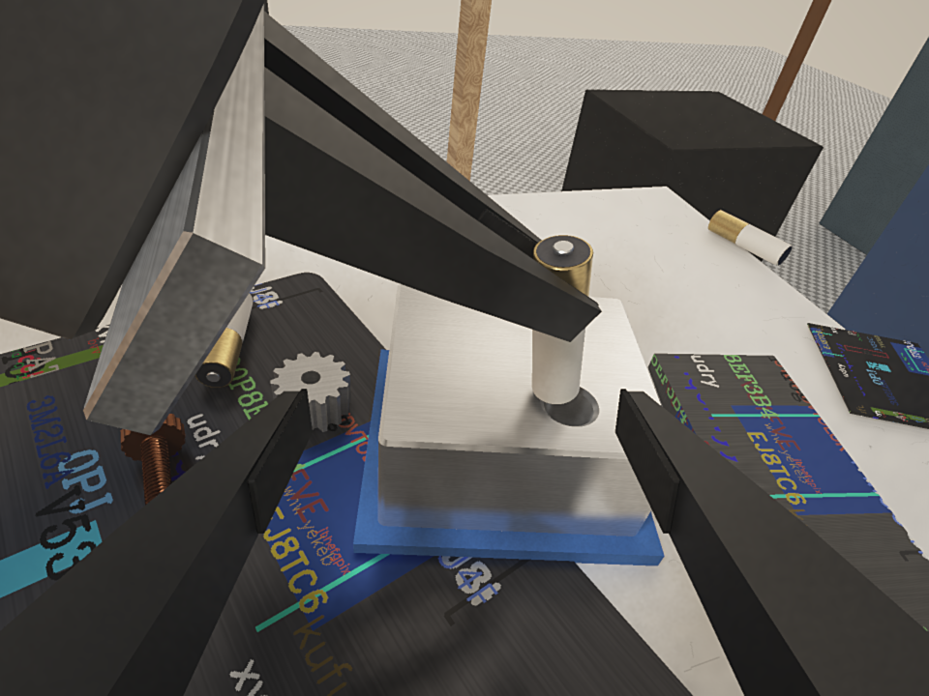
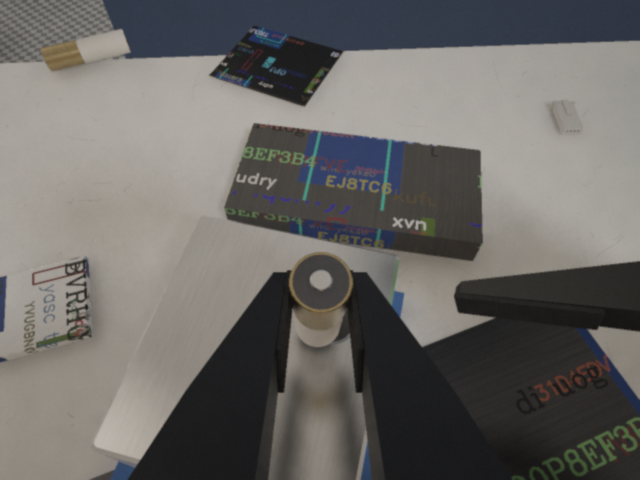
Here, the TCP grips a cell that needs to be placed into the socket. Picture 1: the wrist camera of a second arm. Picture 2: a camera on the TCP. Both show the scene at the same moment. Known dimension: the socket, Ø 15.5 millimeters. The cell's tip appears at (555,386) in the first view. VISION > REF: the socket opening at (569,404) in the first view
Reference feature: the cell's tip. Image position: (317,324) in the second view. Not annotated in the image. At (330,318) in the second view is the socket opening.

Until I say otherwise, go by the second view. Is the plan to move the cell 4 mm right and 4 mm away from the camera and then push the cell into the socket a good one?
Not yet. Swing the cell's top 11° away from the camera, pivoting on its tip. Then make that move, and guide it straight in.
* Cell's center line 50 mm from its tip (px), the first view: (563,250)
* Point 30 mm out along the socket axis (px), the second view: (332,275)
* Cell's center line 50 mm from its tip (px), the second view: (321,281)
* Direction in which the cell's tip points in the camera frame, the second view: [-0.02, 0.36, 0.93]
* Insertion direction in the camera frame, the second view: [0.00, 0.54, 0.84]
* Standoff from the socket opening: 4 mm
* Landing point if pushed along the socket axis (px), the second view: (317,329)
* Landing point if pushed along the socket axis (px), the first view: (552,395)
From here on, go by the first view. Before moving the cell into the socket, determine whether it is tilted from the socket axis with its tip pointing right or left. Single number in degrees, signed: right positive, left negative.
9
